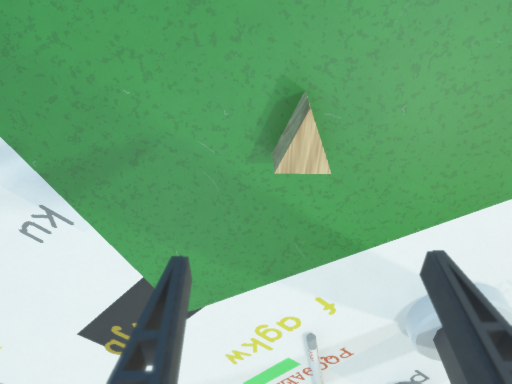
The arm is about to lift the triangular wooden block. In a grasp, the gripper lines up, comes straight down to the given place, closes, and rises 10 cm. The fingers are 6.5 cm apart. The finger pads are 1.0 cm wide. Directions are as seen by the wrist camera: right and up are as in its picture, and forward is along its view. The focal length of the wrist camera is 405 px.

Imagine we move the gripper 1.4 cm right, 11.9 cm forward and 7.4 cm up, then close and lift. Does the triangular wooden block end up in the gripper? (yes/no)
yes

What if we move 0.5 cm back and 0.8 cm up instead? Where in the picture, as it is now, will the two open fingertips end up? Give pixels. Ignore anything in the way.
(187, 241) and (429, 236)

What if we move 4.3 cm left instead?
(35, 267) and (267, 262)
